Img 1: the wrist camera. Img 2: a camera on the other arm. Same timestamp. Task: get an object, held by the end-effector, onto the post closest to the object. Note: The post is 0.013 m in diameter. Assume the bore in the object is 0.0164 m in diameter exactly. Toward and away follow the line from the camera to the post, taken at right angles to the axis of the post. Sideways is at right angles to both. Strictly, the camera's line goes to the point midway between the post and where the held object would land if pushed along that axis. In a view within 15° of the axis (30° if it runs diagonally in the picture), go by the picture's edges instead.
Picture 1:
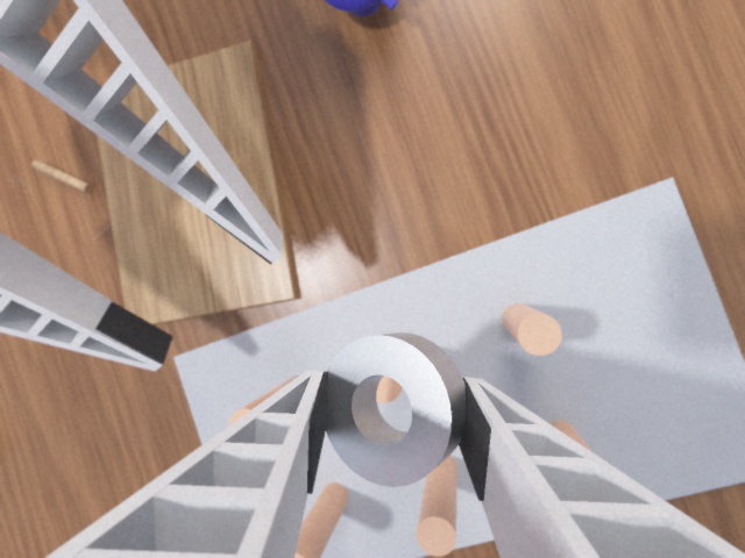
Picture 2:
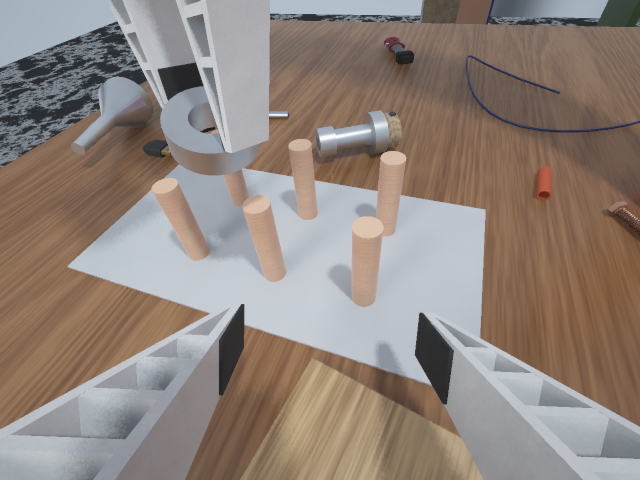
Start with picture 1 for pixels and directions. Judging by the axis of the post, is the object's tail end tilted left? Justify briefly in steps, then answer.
Leading end at [403, 399]
10 mm back along its center line: [385, 407]
If it were straight, that would be at [398, 411]
The difference has a component of 13.0 px left
At about 4.24 px/mm, that's 13.0 / 4.24 = 3.1 mm
Its tail end leans asin(3.1 / 10) = 18° that way, so its leading end points right
Answer: yes
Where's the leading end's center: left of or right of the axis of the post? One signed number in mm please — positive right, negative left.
7.5
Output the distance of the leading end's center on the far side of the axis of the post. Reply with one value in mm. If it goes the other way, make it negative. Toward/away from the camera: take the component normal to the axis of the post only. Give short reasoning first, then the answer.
Picture 1: leading end at [403, 399], post at [382, 383]
Picture 2: leading end at [215, 141], post at [256, 204]
Let g be the gap along the axis, d the offset away from picture 1's camera, and s the offset to the right in picture 1
s ≈ 7.5 mm
In picture 1 it looks 0.1 mm out along the axis: 0.3 g + 0.95 d - 0.08 s = 0.1
In picture 2 it looks 28.1 mm out along the axis: 0.78 g + 0.03 d + 0.63 s = 28.1
Solving: g = 30.3 mm, d = -8.8 mm
Answer: -8.8
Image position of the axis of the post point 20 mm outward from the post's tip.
[370, 400]
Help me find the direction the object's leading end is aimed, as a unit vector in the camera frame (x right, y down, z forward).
[0.49, 0.04, 0.87]
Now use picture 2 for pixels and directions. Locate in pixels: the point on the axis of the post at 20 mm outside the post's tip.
[246, 167]
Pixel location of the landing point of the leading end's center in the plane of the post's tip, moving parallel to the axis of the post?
[234, 199]
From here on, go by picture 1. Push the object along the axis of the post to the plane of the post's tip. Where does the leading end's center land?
[415, 373]
